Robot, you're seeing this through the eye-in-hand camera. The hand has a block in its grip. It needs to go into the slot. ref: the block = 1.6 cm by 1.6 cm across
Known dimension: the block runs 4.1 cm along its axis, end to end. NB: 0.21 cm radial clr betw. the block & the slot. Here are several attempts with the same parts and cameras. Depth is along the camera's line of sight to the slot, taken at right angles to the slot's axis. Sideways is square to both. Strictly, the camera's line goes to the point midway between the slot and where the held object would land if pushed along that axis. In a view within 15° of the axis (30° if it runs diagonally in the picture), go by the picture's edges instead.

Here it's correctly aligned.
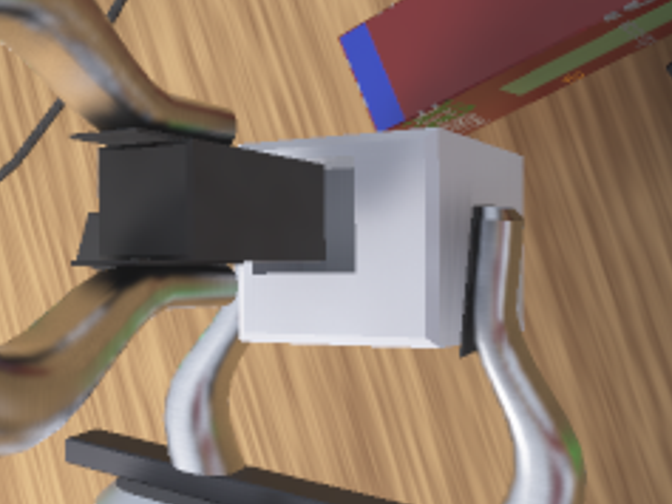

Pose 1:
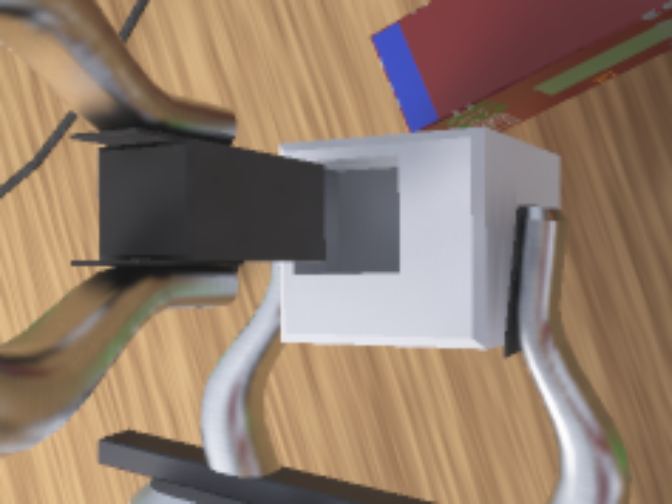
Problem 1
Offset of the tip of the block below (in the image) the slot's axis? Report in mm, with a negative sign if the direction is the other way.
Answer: +0.7

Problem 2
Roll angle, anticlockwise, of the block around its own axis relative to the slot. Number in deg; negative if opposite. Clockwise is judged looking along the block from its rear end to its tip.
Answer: 0.0

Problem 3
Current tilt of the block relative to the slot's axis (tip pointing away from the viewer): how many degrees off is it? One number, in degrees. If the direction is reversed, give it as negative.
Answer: 0.0

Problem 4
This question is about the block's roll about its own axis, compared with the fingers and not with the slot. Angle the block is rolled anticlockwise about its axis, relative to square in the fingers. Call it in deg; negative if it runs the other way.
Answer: 0.0

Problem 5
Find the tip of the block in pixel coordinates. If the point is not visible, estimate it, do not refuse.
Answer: (284, 214)

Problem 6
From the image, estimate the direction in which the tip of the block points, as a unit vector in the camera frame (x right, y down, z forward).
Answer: [0.53, 0.00, 0.85]

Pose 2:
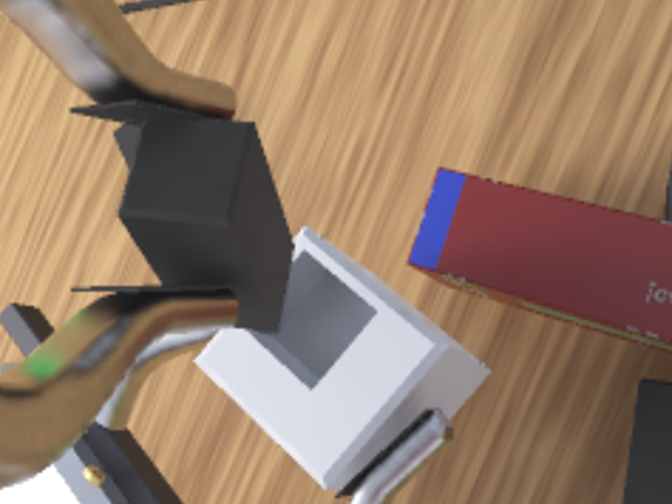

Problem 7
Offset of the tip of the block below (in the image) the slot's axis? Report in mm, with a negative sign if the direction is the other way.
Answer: -0.6

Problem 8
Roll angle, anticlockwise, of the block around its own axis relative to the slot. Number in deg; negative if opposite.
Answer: +34.8

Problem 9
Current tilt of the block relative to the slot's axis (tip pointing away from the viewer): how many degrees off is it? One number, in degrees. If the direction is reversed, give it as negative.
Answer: +4.3

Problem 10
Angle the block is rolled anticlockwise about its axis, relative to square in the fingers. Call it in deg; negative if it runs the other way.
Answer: -7.1

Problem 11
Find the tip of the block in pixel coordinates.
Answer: (241, 285)

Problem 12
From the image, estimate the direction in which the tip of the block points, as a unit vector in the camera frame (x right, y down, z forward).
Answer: [0.20, 0.41, 0.89]
